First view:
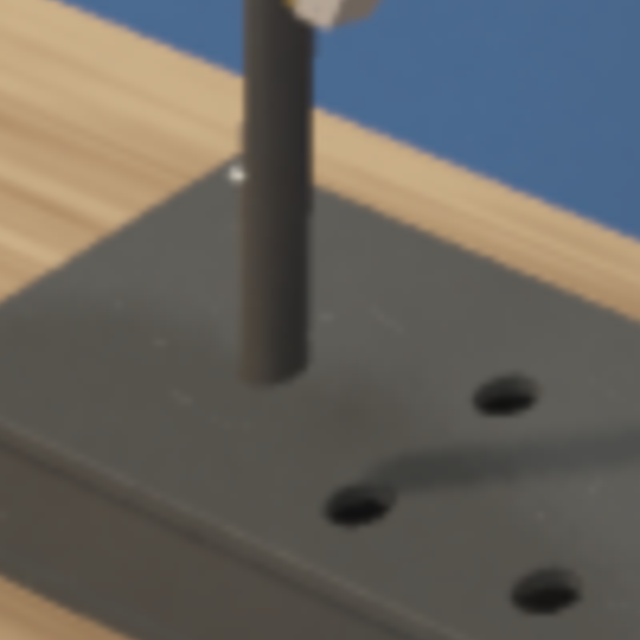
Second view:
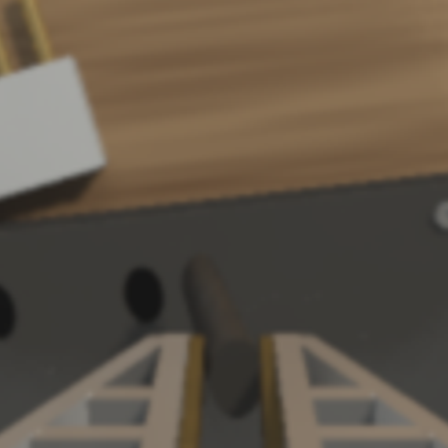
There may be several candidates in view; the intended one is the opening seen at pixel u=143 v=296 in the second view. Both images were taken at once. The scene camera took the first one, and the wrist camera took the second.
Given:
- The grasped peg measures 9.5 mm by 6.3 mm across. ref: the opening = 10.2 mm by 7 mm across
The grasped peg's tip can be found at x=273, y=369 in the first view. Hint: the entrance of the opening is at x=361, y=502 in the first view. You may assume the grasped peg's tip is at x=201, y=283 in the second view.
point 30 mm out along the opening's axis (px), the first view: x=373, y=278
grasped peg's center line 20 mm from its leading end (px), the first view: x=276, y=210
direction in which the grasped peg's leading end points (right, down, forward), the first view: [-0.04, 0.91, 0.42]
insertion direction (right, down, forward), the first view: [-0.06, 0.87, 0.49]
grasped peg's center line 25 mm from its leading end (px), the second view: x=213, y=316
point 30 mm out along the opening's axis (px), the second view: x=134, y=329
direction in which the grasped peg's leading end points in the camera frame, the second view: [-0.09, -0.27, 0.96]
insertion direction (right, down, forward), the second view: [-0.03, -0.23, 0.97]
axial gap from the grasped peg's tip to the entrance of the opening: 15.4 mm
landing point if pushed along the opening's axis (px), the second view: x=200, y=269
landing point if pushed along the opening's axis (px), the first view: x=268, y=482
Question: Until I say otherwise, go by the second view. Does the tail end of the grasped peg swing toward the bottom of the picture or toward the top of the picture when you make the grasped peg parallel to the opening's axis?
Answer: up
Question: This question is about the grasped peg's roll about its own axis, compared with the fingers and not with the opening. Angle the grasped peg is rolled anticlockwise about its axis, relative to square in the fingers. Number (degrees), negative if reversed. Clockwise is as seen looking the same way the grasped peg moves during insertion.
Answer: 0.4
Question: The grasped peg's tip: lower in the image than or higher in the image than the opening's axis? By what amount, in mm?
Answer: 4.7 mm higher
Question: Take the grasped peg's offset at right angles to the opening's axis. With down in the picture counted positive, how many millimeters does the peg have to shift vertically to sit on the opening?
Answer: 4.7 mm
